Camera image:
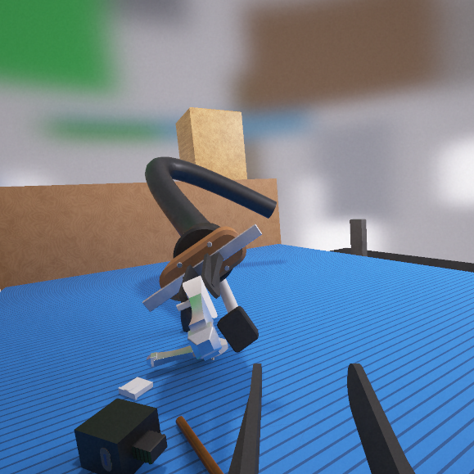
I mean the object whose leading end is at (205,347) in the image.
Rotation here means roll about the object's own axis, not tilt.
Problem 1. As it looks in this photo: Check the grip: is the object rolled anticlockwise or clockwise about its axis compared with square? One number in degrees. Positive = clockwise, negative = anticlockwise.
13

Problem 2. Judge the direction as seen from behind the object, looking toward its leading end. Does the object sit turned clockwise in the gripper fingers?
no

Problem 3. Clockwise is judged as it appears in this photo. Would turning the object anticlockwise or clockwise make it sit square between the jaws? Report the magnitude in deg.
13° anticlockwise
